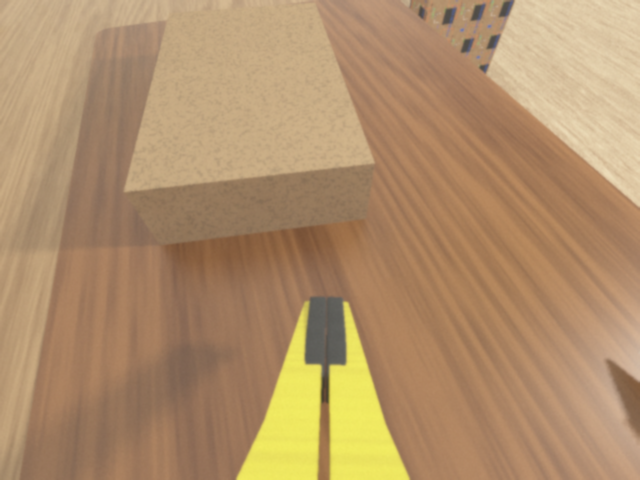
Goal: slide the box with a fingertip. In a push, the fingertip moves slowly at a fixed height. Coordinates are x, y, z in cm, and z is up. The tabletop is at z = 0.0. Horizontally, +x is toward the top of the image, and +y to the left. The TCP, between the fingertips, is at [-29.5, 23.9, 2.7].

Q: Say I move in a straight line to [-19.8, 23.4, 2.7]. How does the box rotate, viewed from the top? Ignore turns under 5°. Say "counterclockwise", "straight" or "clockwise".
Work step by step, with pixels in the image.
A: The push goes from [326, 307] to [333, 133].
In the image, it goes mostly up.
The center of mass is at [252, 100]. Projected to the push's height, it's at [250, 88].
The push's line passes right of the center of mass.
Pushing up, right of the center of mass, turns it counterclockwise.
Answer: counterclockwise

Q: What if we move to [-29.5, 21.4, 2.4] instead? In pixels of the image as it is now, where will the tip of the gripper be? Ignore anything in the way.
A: [397, 310]

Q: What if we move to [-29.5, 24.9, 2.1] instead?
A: [298, 314]
